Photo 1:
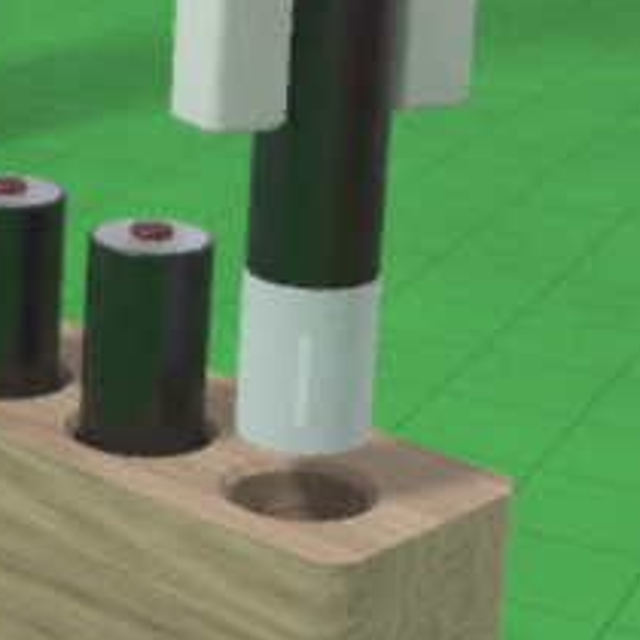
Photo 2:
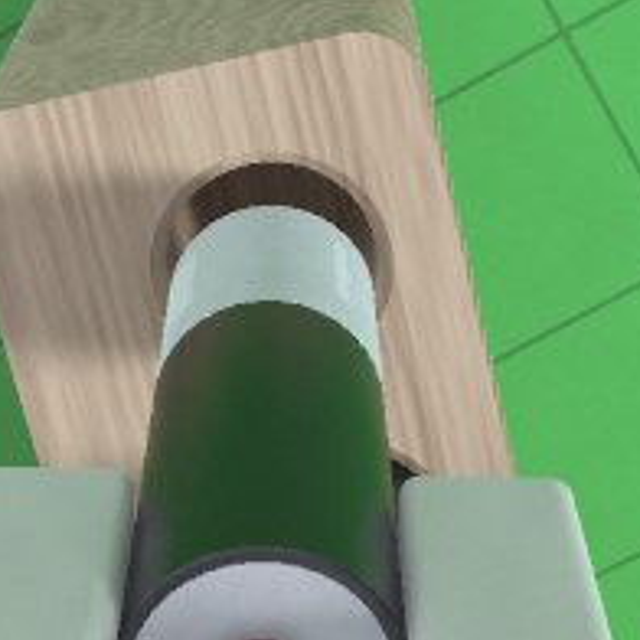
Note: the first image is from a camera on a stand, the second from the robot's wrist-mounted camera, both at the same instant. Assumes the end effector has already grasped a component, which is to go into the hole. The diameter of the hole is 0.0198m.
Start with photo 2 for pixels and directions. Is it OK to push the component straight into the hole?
Yes. It's lined up and straight, so guide it straight in.
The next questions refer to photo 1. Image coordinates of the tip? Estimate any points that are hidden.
(301,432)
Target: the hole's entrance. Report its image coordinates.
(299,488)
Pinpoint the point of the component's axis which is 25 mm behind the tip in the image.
(312,258)
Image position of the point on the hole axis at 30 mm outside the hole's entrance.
(314,282)
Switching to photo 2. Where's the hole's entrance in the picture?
(272,267)
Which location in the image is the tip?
(271,301)
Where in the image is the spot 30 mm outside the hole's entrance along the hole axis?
(264,396)
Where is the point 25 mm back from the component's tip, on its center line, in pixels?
(268,415)
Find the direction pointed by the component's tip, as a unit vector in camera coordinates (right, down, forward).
[-0.02, -0.32, 0.95]
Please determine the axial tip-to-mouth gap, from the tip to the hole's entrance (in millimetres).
8
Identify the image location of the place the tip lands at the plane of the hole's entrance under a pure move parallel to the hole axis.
(273,268)
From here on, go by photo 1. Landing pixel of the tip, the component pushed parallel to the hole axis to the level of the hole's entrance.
(297,488)
